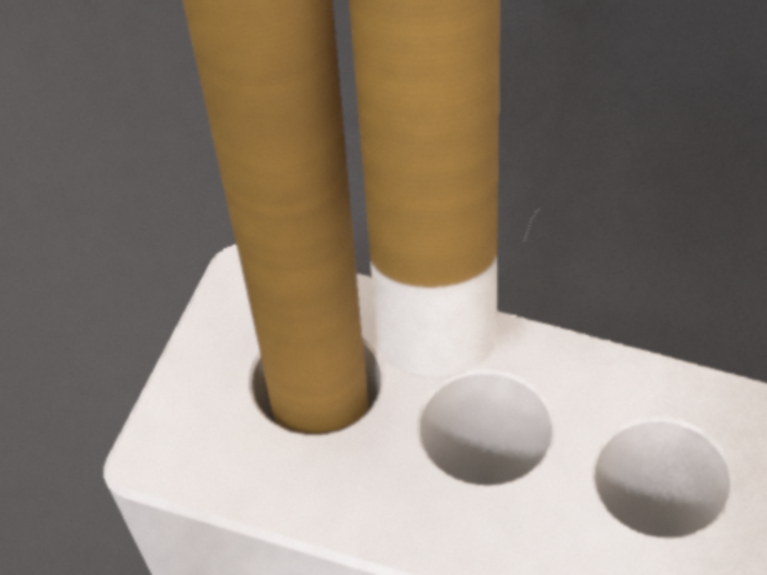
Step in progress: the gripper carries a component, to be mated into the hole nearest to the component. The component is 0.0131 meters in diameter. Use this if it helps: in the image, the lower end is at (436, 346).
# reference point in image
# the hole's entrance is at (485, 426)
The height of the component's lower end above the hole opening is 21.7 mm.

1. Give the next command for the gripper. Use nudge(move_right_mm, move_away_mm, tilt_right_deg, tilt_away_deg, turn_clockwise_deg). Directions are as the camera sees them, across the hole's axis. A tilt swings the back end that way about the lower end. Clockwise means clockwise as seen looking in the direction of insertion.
nudge(6.2, 4.5, 3, -16, 0)

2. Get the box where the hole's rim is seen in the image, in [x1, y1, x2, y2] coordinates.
[419, 372, 551, 483]

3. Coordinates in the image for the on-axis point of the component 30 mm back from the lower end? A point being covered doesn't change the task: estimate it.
(427, 70)

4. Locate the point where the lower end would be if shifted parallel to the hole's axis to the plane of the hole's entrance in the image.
(436, 454)

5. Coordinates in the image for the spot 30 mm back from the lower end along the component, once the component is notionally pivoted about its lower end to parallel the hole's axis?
(437, 128)
